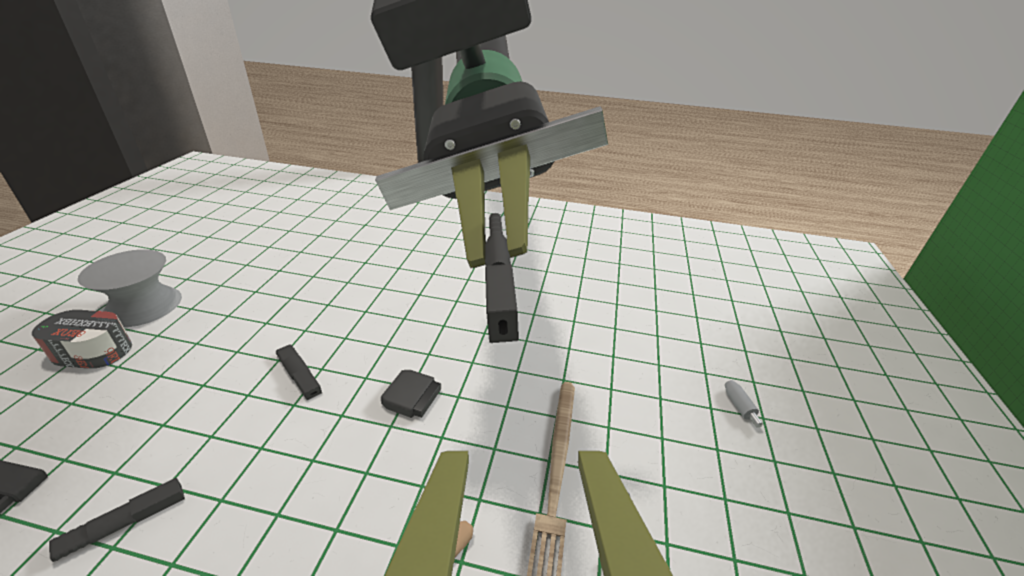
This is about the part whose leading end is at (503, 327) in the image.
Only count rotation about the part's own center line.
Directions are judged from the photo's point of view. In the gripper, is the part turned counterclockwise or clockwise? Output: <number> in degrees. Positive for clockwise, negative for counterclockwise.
13.7
